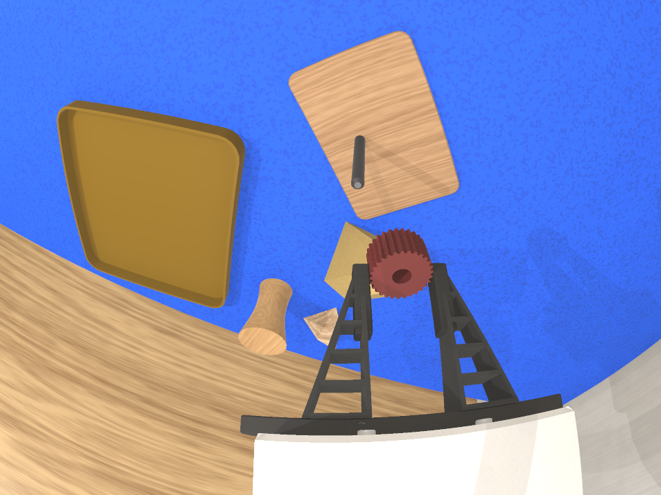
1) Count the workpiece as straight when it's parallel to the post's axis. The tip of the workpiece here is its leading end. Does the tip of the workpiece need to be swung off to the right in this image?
Yes.
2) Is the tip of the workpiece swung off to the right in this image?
No.
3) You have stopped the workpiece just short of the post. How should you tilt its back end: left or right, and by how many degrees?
Left, 6°
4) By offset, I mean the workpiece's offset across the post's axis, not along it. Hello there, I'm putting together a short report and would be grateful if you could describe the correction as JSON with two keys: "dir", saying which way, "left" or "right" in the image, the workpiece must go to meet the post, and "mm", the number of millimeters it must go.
{"dir": "left", "mm": 17}
